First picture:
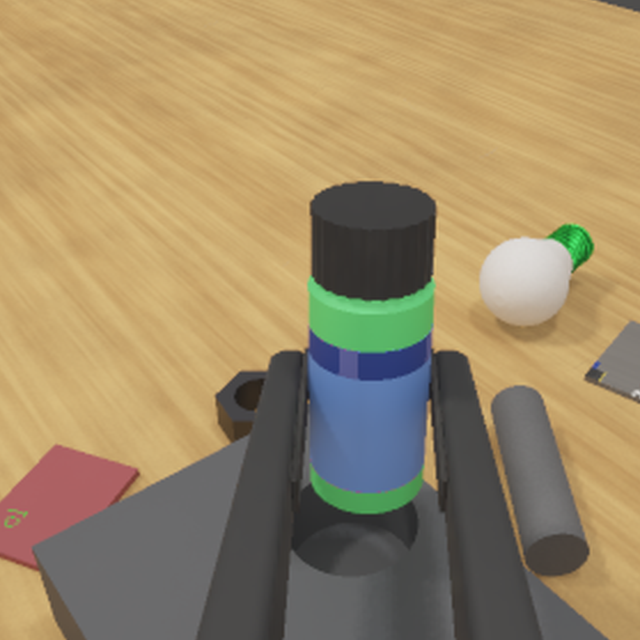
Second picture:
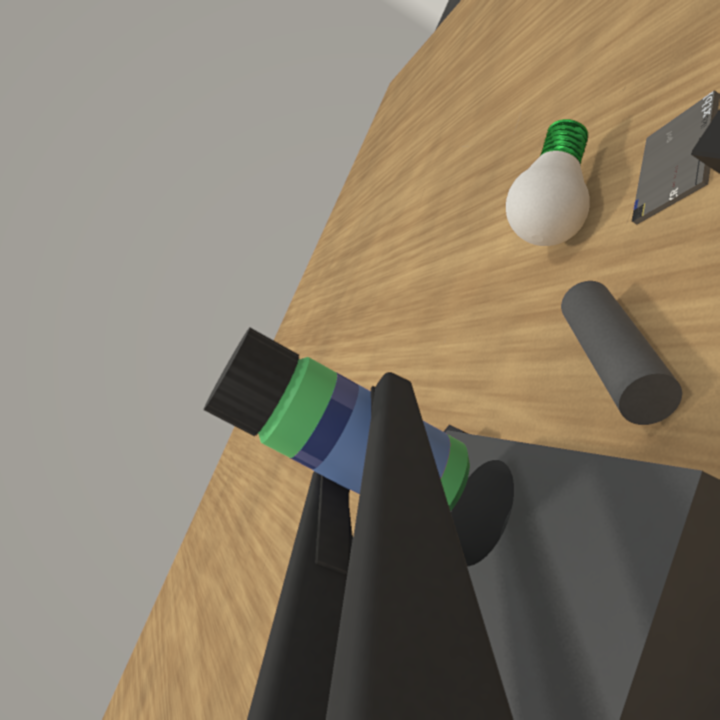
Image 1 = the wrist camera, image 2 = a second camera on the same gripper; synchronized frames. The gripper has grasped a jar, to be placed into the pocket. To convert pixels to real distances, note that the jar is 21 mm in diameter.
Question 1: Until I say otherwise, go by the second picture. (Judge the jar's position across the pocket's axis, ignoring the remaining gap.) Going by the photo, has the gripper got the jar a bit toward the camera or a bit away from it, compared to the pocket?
A bit toward the camera, 2 mm.
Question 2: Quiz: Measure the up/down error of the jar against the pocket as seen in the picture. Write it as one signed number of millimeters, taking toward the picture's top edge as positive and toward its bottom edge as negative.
+2 mm
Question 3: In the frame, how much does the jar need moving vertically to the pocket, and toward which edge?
2 mm, toward the bottom edge
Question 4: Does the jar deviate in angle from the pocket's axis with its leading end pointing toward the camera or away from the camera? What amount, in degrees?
3.8° toward
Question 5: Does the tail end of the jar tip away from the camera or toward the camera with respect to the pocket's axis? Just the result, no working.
Away
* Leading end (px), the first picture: (366, 482)
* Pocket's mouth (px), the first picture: (351, 521)
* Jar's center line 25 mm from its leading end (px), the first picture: (369, 370)
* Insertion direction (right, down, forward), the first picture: [0.00, 0.84, 0.55]
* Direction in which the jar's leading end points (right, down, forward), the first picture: [-0.02, 0.89, 0.46]
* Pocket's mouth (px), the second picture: (479, 511)
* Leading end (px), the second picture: (447, 487)
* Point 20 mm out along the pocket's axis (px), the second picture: (406, 480)
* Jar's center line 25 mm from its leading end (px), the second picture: (353, 436)
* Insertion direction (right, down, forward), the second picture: [0.87, 0.42, 0.27]
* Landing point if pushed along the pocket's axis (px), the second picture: (486, 504)
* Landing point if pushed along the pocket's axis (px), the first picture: (366, 521)
